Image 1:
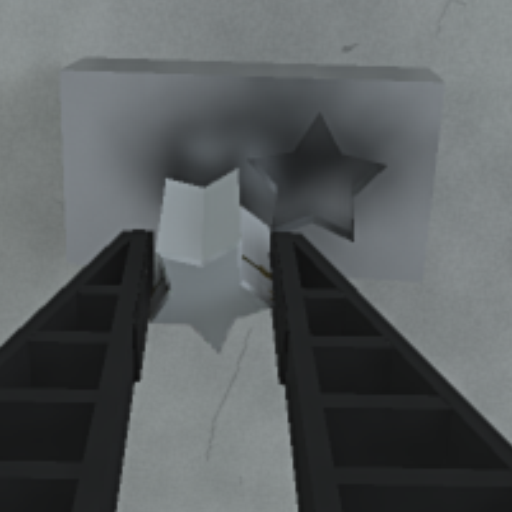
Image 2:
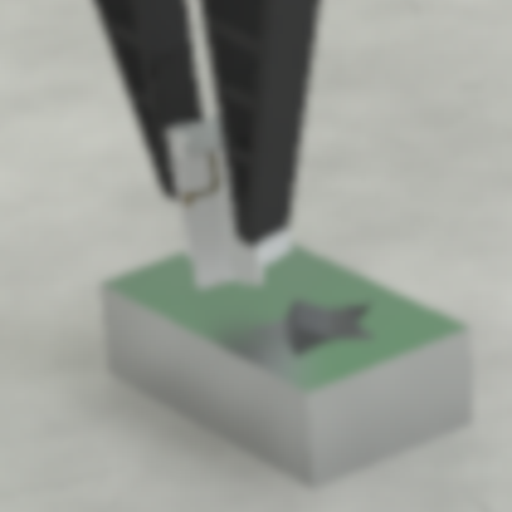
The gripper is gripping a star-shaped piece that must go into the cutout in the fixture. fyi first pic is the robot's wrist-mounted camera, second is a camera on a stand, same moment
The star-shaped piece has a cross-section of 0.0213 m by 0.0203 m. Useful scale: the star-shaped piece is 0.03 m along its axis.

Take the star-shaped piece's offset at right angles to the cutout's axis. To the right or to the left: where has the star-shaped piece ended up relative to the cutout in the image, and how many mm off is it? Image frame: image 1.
To the left, 19.1 mm
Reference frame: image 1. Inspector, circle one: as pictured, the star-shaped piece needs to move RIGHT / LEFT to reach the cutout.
Right
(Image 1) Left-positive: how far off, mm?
19.1 mm
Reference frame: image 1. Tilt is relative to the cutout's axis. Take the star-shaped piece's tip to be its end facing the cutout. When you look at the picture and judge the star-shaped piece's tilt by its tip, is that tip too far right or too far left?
The tip is too far left.
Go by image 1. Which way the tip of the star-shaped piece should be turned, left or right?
It should be turned to the right.
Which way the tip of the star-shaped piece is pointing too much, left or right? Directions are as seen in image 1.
It points too much to the left.
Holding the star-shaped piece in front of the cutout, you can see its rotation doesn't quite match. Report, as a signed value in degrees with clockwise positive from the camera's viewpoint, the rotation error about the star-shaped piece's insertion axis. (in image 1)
+26 degrees
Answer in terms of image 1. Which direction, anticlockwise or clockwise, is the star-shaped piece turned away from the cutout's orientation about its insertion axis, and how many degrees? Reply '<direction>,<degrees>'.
clockwise,26
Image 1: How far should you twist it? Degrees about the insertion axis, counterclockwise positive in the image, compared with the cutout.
+26
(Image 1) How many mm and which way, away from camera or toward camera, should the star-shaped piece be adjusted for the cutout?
6.2 mm toward the camera.
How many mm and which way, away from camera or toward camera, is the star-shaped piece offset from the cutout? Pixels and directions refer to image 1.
6.2 mm away from the camera.
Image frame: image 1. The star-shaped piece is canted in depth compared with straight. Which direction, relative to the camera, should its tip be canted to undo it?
Away from the camera
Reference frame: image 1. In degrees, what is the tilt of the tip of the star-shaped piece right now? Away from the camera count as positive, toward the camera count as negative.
-7°
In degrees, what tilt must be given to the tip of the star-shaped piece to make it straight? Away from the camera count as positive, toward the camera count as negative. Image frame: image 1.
+7°
